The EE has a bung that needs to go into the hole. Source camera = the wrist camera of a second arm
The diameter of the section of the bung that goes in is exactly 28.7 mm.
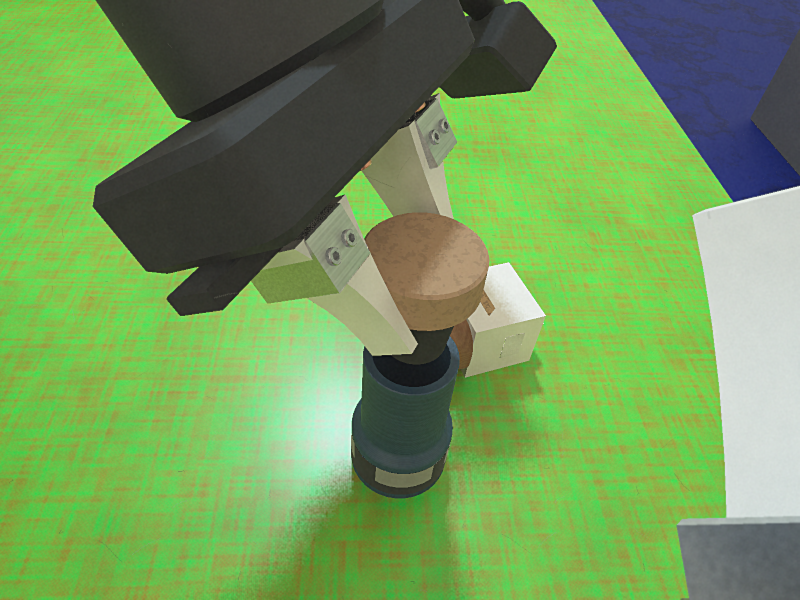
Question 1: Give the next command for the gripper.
It's lined up and straight, so slide it straight in.
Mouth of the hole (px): (411, 354)
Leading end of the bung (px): (414, 339)
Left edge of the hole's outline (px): (372, 349)
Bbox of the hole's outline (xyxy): [372, 324, 450, 387]
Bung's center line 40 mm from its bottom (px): (424, 257)
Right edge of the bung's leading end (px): (445, 343)
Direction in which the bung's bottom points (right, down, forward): [-0.06, 0.69, 0.72]
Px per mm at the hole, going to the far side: 2.1

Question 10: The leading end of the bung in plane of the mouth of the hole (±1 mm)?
No
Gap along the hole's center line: 9.1 mm
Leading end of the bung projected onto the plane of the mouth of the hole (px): (412, 354)
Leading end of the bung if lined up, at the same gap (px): (413, 338)
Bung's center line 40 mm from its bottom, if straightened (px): (425, 257)
